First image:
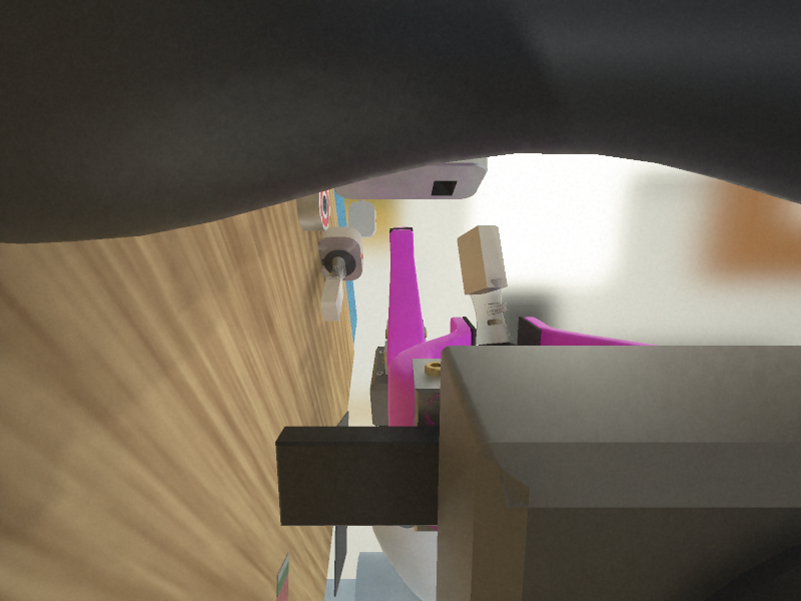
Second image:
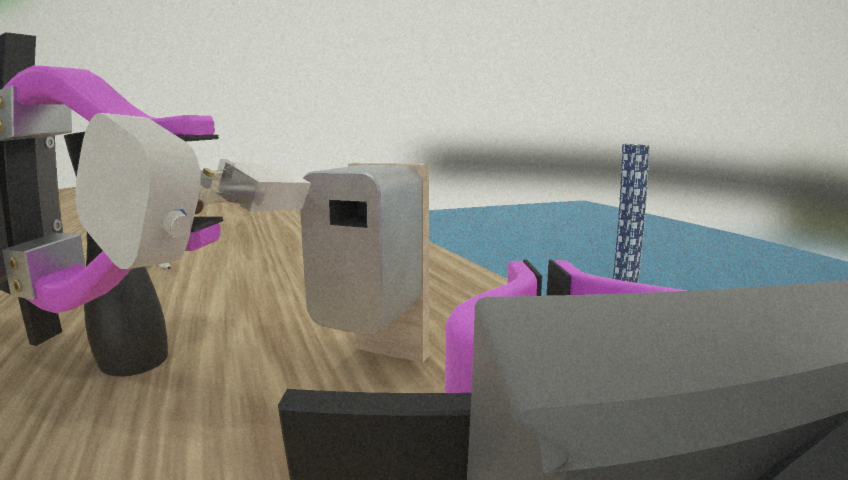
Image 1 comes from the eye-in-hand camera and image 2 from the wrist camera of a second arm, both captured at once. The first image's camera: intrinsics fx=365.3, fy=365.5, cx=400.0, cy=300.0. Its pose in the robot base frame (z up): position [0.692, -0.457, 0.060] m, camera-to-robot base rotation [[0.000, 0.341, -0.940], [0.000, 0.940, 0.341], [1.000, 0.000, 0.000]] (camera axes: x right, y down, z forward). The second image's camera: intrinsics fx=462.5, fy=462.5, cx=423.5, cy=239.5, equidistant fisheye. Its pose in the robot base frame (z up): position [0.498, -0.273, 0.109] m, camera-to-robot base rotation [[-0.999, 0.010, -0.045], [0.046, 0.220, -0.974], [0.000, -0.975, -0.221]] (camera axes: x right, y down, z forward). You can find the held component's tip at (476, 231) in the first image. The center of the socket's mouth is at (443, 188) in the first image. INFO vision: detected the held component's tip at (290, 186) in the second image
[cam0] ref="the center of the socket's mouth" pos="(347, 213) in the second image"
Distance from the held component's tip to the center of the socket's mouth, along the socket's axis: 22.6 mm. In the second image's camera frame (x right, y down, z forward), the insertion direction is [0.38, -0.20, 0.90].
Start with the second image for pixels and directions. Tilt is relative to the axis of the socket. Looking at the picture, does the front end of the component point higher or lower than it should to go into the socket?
lower
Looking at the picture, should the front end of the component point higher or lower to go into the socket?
higher
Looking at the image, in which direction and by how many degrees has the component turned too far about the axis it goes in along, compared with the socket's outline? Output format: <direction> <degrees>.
clockwise 22
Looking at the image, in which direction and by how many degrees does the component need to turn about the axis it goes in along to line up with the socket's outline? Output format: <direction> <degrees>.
counterclockwise 22
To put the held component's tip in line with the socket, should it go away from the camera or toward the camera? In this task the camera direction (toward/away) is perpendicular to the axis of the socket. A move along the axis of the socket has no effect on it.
toward
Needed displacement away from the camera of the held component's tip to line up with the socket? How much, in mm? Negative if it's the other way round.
-6.2
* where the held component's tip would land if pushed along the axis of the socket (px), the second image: (326, 180)
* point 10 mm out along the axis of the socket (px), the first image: (443, 210)
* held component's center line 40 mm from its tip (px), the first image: (490, 326)
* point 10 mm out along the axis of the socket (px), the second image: (333, 217)
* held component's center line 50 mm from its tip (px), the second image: (172, 186)
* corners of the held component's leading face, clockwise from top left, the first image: (457, 237), (477, 225), (497, 225), (475, 238)
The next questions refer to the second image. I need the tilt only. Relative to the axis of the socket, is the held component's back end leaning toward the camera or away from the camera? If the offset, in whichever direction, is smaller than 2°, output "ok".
ok
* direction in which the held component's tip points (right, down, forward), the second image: [0.41, -0.09, 0.91]
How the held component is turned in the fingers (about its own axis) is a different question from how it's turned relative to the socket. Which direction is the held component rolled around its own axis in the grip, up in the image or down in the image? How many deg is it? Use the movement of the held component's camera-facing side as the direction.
down, 22°
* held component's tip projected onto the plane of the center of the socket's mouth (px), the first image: (475, 180)
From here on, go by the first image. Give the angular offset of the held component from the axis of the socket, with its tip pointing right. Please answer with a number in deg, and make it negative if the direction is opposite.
-7
